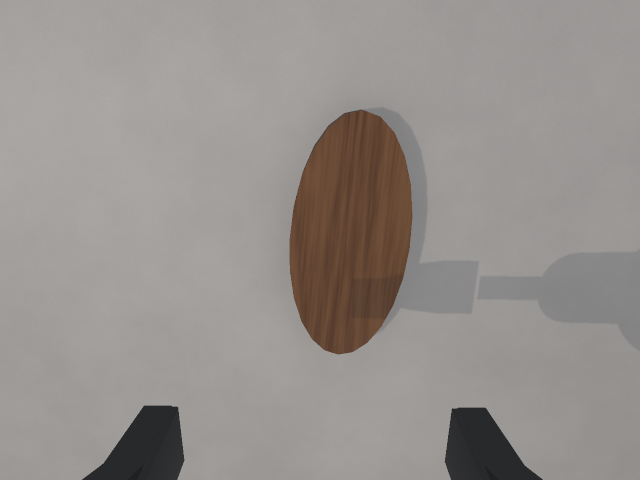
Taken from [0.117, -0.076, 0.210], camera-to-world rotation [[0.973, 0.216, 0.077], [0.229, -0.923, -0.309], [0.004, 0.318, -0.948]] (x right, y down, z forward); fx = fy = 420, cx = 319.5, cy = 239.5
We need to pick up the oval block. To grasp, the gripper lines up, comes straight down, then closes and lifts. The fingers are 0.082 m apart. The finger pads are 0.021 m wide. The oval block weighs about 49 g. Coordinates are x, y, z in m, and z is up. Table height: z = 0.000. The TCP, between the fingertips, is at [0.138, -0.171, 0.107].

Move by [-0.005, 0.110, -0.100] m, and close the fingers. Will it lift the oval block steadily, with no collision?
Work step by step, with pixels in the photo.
Open fingertips: [270, 75] and [451, 77]
Their height above the table: 0.007 m
Way in: clear.
Between the pads: nothing. They close 0.004 m to the side of it.
Answer: No.

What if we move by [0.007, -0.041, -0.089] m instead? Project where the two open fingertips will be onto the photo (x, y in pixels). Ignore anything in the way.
[236, 370] and [388, 371]

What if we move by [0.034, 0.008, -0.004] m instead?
[296, 425] and [554, 427]
